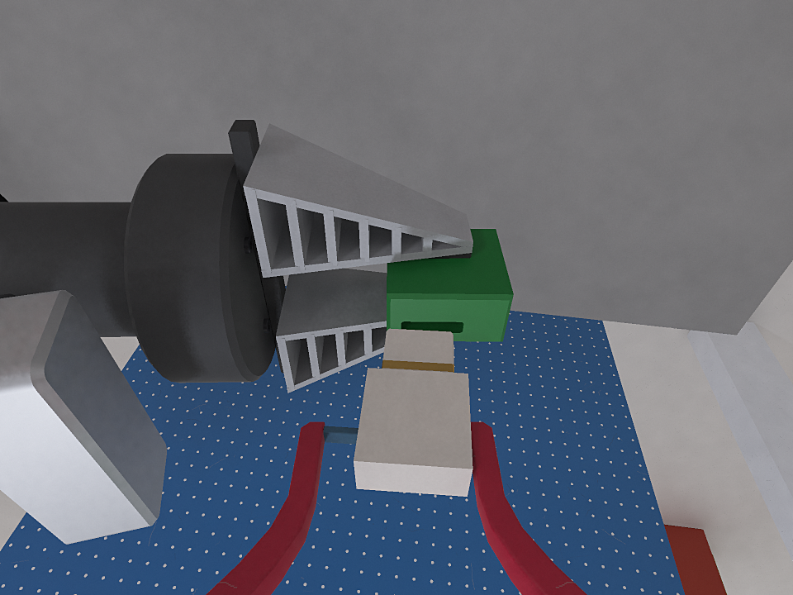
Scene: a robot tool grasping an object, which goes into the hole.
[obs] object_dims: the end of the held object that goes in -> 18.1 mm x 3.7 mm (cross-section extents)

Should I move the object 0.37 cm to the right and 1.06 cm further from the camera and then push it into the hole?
Not yet. Tilt the object's rear end 4° to the right, pivoting on its tip. Then make that move, and push it straight in.
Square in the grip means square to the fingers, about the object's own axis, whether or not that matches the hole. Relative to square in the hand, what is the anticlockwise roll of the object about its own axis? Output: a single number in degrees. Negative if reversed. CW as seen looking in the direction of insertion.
0
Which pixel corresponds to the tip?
(419, 334)
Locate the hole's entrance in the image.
(432, 327)
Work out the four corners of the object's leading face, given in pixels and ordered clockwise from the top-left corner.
(388, 328), (451, 331), (450, 340), (388, 337)
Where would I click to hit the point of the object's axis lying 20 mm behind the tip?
(416, 393)
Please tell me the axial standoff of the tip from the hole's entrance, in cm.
1.31
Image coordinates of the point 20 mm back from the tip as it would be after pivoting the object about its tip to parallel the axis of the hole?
(422, 394)
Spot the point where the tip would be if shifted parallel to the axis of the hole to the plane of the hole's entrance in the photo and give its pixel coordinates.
(418, 302)
